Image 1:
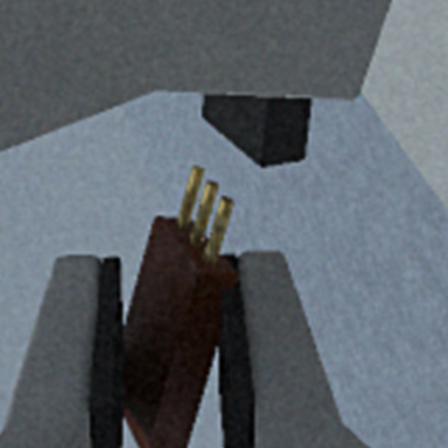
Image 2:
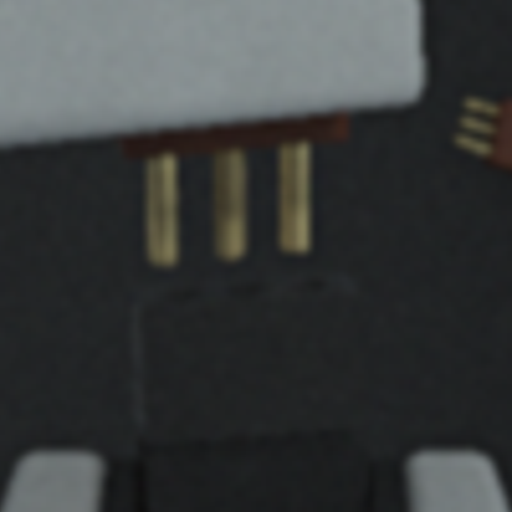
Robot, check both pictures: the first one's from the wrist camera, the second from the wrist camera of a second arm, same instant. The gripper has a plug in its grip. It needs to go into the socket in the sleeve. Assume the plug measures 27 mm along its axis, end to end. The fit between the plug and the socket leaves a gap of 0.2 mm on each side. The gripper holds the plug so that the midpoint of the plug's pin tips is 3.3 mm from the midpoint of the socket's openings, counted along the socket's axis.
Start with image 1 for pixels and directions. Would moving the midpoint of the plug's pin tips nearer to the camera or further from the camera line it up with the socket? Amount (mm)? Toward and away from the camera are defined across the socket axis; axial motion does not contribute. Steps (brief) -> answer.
Image 1: leading end at (212, 183), socket at (251, 140)
Image 2: leading end at (229, 252), socket at (244, 289)
Let g be the gap along the axis, d the offset away from image 1's camera, and s the offset to the right in image 1
s ≈ -3.4 mm
In image 1 it looks 4.5 mm out along the axis: 0.91 g - 0.42 d - 0.01 s = 4.5
In image 2 it looks -0.7 mm across the axis (right is positive): 0.78 d - 0.63 s = -0.7
Solving: g = 3.2 mm, d = -3.6 mm
Answer: Further, 3.6 mm
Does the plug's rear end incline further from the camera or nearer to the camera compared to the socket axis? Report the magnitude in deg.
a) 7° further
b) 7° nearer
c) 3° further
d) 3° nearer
b
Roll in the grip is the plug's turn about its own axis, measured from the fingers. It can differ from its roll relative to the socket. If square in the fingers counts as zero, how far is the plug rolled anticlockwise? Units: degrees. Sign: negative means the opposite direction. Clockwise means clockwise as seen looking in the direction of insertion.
-22
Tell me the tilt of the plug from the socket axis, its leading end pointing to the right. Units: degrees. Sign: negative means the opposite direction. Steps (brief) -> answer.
Leading end at (212, 183)
20 mm back along its center line: (161, 361)
If it were straight, that would be at (198, 355)
The difference has a component of 35.5 px to the left
At about 9.65 px/mm, that's 35.5 / 9.65 = 3.7 mm
Its rear end leans asin(3.7 / 20) = 11° that way, so its leading end points to the right
Answer: 11
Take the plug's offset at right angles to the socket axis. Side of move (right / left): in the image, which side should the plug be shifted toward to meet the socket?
Right
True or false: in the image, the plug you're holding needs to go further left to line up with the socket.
False
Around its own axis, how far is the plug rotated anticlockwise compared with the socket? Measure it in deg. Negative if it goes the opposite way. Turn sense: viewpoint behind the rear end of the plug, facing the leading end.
4
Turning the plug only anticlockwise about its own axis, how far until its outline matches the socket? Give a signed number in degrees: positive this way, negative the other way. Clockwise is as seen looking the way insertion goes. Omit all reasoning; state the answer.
-4
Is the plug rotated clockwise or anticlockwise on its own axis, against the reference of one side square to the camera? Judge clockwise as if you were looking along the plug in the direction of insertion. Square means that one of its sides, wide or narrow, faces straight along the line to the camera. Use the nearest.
Clockwise
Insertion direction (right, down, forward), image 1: [0.07, -0.95, -0.29]
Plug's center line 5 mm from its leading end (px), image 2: (228, 163)
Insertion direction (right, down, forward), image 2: [0.04, 1.00, 0.09]
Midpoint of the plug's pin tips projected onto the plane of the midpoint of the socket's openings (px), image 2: (232, 313)
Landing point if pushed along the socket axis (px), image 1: (215, 153)
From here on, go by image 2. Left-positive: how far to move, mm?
-0.7 mm
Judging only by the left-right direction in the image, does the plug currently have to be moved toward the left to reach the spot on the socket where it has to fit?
No
